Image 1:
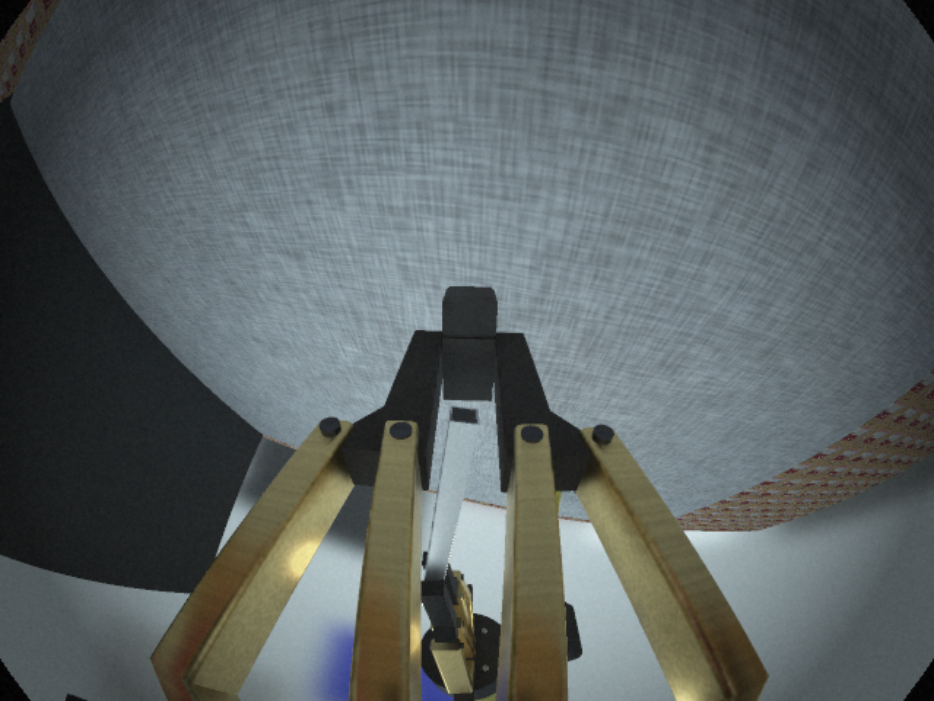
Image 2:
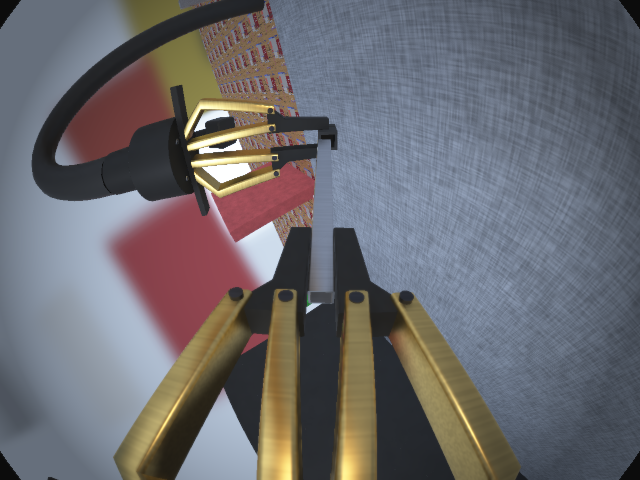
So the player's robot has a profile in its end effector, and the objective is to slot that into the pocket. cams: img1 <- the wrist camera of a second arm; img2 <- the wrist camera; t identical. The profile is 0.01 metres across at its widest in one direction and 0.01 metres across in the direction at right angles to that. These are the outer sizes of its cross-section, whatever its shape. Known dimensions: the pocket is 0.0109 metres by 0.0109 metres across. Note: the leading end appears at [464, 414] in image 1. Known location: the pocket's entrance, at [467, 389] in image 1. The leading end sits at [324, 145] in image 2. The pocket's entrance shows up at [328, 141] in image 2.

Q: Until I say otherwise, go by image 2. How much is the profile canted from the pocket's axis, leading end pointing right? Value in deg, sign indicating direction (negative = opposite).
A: 3
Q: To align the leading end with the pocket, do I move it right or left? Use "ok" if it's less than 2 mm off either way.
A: Right
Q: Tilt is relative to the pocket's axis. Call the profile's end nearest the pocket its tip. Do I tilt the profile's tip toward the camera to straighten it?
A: No.
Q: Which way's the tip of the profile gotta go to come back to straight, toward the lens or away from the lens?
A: Away
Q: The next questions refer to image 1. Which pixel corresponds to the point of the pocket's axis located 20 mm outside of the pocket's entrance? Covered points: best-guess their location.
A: [466, 436]
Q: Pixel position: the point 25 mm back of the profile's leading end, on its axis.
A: [454, 470]
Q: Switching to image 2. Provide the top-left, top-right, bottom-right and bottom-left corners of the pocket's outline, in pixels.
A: [321, 134], [334, 134], [334, 147], [321, 147]
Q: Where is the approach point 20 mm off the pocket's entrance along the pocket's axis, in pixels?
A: [329, 148]
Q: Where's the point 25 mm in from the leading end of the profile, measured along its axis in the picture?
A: [323, 159]
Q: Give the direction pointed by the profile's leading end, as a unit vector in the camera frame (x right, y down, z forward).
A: [0.02, -0.74, 0.67]
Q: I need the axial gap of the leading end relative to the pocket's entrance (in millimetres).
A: 8.1 mm
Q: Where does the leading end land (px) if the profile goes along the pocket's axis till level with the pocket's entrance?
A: [323, 142]
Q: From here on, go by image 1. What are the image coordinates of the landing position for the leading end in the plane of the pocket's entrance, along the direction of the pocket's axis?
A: [464, 394]
